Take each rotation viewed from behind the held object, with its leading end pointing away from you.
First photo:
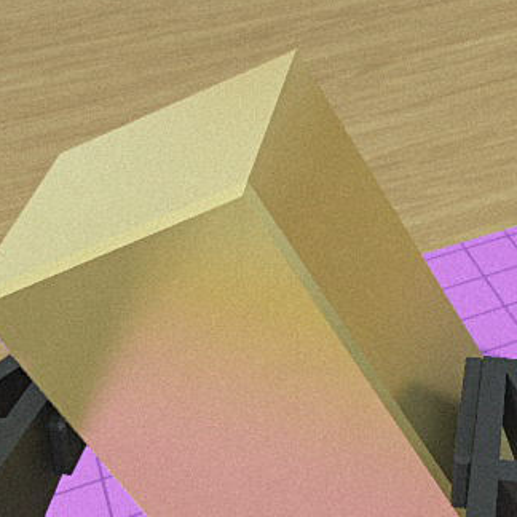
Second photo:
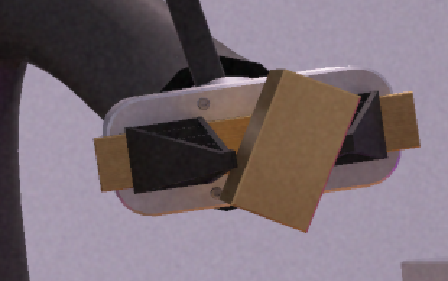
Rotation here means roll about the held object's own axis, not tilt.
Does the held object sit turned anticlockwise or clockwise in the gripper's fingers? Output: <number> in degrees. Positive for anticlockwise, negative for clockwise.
29
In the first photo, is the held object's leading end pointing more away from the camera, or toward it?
away
